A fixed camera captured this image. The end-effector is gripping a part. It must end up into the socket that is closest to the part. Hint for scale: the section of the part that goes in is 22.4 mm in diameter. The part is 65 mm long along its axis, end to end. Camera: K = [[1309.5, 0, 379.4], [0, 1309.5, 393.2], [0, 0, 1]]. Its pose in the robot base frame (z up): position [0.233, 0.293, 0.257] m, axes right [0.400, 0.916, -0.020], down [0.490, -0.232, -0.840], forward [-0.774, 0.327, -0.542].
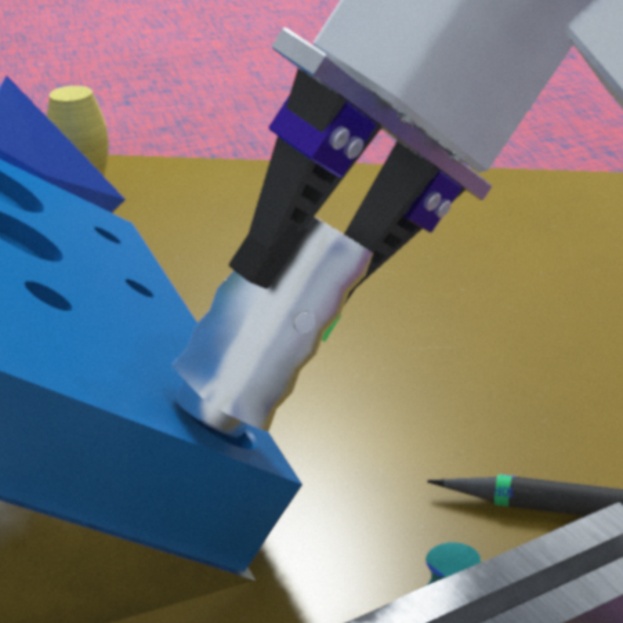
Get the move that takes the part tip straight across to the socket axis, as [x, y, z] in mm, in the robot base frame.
[-4.7, 6.5, -5.1]
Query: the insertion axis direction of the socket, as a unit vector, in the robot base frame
[0.00, -0.61, -0.79]
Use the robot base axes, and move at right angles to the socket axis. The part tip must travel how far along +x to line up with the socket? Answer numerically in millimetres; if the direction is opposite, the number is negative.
-5
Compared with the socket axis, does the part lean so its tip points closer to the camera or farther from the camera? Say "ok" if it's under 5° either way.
closer
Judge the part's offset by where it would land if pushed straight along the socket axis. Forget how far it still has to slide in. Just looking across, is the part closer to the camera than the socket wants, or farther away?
closer
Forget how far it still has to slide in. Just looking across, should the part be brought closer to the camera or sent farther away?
farther away
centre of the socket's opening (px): (221,424)
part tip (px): (207,417)
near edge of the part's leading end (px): (203,422)
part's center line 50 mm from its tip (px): (297,269)
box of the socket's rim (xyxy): [188, 401, 254, 447]
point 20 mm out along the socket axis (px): (257,369)
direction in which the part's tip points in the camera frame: [-0.53, 0.84, 0.10]
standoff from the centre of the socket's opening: 2 mm
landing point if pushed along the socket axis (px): (203,423)
